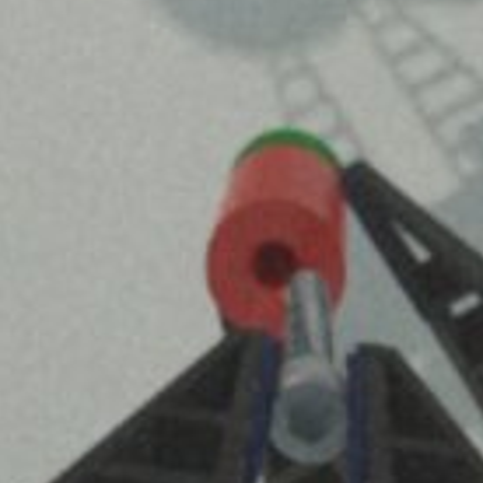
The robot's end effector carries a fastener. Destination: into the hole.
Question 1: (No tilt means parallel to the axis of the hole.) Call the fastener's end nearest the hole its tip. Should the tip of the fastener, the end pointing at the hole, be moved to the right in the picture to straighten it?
Yes
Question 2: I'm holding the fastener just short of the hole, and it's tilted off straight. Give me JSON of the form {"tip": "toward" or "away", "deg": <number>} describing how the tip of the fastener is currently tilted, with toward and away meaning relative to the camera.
{"tip": "away", "deg": 5}
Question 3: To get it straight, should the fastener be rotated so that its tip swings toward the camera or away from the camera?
Toward the camera
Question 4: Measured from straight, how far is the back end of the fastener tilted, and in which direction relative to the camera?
5°, toward the camera
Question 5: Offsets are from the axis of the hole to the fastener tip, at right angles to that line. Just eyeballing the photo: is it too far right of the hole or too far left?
It's too far right.
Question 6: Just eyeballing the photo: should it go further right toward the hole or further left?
It should go further left.
